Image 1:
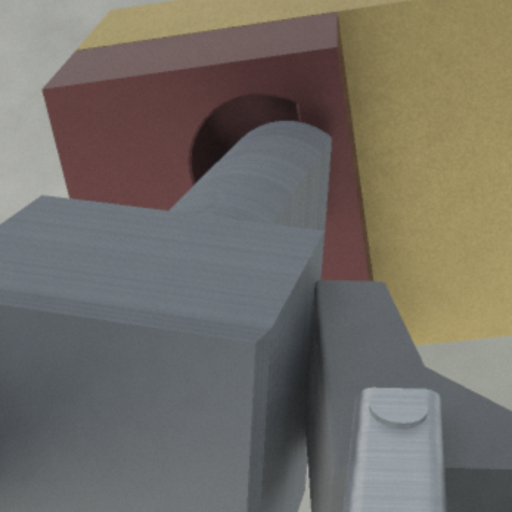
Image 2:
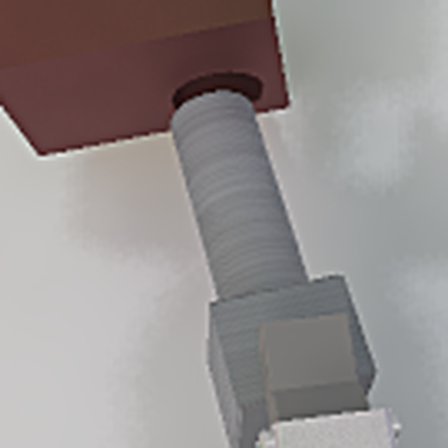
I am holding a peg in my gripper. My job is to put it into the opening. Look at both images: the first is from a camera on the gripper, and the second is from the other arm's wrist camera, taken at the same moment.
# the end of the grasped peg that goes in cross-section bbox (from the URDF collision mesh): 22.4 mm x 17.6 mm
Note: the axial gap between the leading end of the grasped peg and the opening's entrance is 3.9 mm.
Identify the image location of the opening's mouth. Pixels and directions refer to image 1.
(262, 165)
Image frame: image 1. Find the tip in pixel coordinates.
(289, 187)
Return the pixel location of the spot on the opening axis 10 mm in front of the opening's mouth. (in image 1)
(257, 187)
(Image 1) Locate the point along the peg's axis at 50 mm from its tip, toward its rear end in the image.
(202, 307)
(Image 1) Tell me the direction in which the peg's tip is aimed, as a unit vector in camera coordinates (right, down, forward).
[0.25, -0.32, 0.91]
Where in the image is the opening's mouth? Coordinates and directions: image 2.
(218, 96)
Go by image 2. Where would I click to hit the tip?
(211, 118)
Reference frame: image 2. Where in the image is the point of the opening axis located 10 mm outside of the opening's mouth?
(224, 130)
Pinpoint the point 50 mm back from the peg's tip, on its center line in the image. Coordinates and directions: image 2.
(261, 281)
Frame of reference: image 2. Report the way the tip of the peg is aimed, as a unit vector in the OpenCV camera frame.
[-0.29, -0.83, 0.48]
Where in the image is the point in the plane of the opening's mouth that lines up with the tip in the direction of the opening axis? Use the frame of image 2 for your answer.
(209, 105)
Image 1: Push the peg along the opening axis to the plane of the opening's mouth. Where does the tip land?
(290, 178)
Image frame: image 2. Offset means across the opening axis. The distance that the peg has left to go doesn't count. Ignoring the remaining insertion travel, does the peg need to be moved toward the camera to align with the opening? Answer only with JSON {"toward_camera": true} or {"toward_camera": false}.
{"toward_camera": true}
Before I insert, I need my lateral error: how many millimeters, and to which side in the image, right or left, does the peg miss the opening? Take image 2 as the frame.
3 mm, left
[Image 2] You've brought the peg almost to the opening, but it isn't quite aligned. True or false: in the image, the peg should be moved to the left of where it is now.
False
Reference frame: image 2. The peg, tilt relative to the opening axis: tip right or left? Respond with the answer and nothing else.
Left
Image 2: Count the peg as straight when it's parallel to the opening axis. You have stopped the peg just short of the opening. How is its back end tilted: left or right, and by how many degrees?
Right, 5.8°
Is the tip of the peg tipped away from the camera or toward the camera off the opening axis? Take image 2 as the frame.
Away
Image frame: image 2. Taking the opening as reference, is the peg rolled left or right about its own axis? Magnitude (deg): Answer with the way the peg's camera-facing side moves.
Right, 11.4°
